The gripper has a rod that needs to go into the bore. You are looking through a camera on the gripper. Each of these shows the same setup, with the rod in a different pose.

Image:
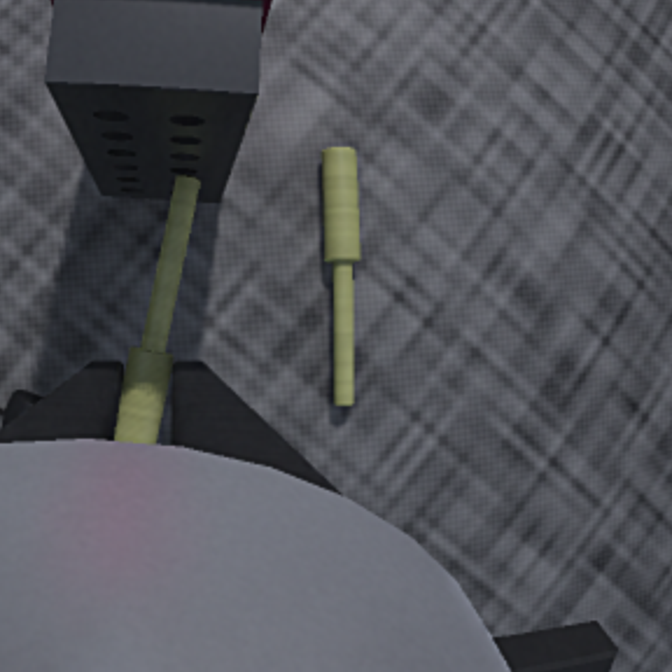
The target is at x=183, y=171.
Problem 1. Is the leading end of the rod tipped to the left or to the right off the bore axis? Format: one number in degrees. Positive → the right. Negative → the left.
8
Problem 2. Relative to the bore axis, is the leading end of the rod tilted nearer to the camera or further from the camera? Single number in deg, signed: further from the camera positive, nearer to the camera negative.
0
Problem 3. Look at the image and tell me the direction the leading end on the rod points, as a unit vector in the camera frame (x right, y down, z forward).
[0.20, -0.98, 0.08]

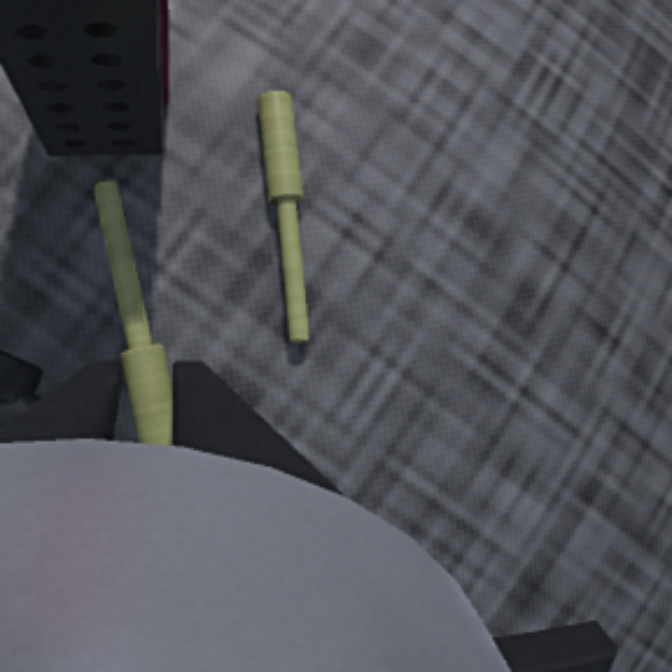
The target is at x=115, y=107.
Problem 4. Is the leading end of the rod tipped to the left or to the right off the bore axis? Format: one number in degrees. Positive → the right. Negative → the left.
-13
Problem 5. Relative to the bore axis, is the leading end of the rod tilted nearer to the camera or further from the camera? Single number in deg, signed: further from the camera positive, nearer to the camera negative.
4
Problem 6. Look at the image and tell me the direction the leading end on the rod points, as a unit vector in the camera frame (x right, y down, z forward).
[-0.22, -0.96, 0.19]

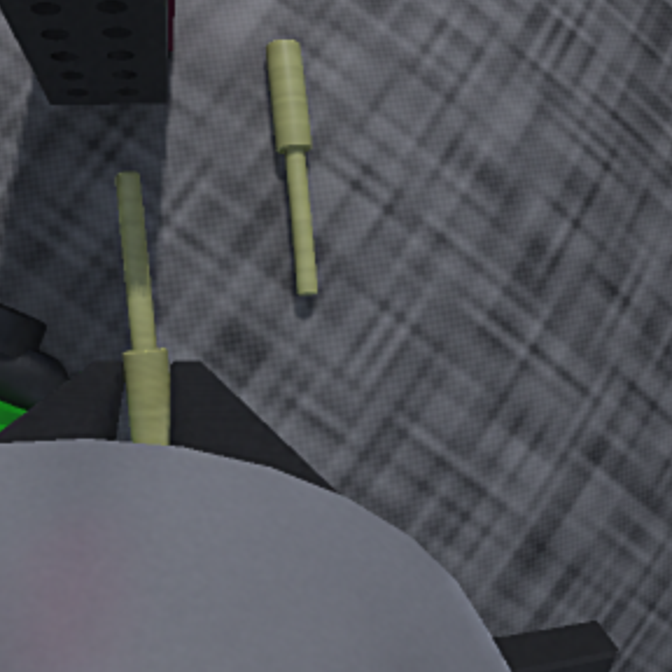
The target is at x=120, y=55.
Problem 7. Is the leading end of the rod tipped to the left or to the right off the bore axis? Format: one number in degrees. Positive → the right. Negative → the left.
-6
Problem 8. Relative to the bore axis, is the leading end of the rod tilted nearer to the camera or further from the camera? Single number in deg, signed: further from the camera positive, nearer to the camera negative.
0
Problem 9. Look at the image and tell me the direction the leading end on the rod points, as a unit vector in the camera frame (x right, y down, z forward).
[-0.10, -0.99, 0.06]

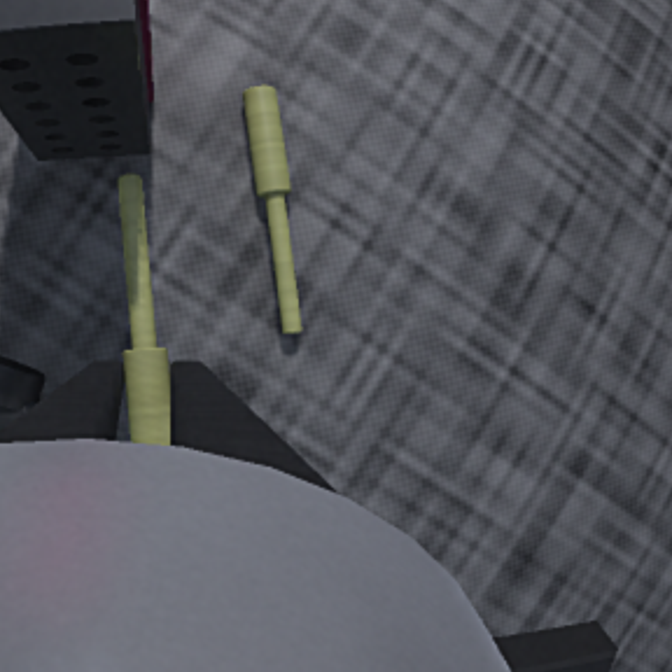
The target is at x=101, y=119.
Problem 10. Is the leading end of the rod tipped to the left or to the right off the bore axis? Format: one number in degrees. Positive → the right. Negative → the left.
-2
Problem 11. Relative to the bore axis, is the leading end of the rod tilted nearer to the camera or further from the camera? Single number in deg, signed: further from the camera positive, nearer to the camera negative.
4
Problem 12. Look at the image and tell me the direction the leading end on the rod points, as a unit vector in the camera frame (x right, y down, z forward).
[-0.10, -0.98, 0.15]

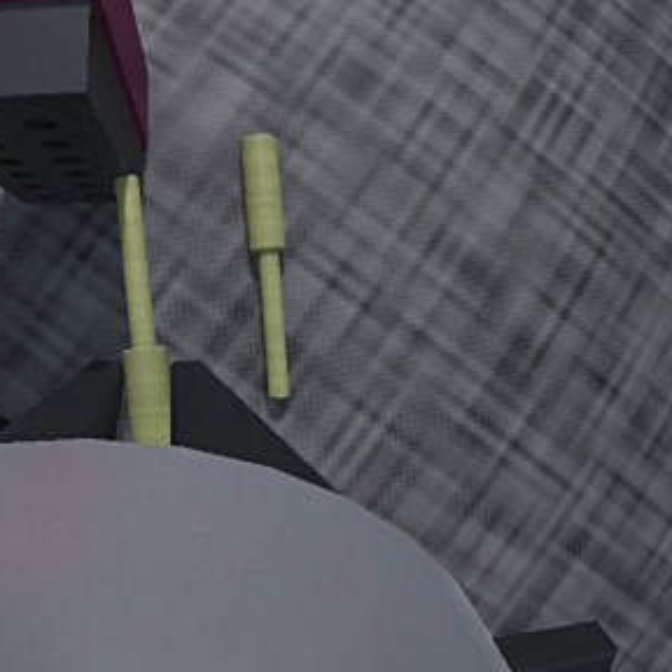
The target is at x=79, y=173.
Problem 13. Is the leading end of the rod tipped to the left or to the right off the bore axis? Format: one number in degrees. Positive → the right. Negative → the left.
-6
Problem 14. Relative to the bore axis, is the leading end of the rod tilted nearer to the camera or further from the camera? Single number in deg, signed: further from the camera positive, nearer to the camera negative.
6
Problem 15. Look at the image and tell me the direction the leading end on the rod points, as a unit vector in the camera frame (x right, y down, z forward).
[-0.11, -0.98, 0.17]

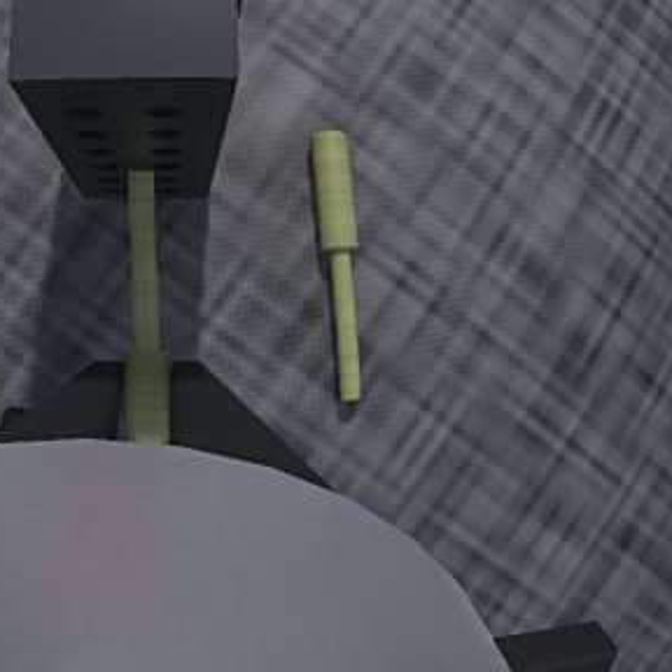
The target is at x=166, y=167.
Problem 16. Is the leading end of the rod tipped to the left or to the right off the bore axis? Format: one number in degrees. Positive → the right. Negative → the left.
-2
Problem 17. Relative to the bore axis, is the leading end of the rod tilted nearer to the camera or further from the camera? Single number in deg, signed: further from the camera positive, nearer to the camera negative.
-7
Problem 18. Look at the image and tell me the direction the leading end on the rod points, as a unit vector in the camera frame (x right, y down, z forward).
[-0.03, -1.00, -0.06]

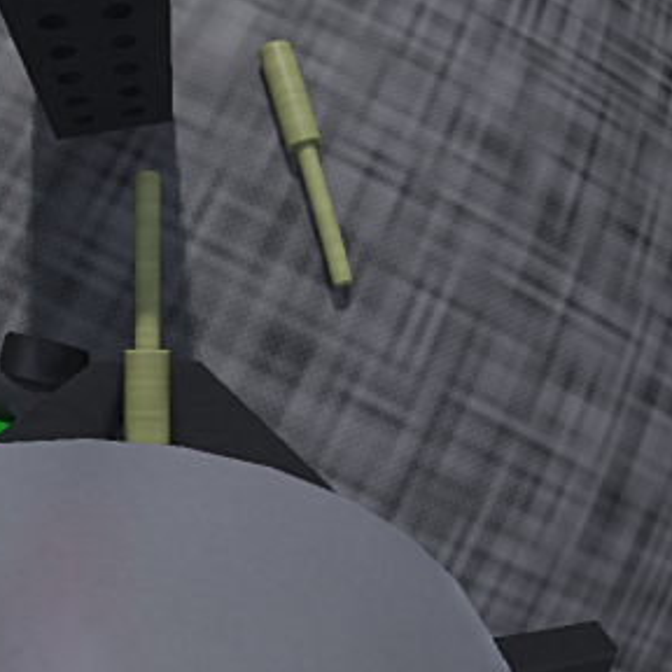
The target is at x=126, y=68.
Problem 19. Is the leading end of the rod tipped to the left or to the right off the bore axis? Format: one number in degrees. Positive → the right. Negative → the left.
9
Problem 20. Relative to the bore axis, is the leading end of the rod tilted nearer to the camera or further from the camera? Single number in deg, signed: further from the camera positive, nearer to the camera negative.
-6
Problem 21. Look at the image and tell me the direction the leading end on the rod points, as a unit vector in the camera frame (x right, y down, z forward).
[0.00, -1.00, 0.07]

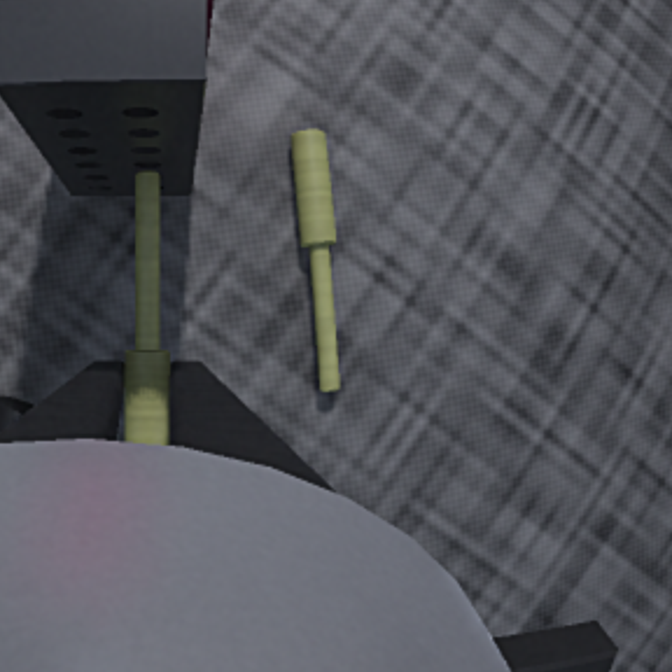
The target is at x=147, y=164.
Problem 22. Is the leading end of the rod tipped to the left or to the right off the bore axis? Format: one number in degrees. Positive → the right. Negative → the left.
0
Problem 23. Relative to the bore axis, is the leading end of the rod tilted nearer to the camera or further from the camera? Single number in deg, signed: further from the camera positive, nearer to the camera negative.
0
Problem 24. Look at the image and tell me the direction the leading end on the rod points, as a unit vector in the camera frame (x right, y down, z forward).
[0.00, -1.00, 0.07]
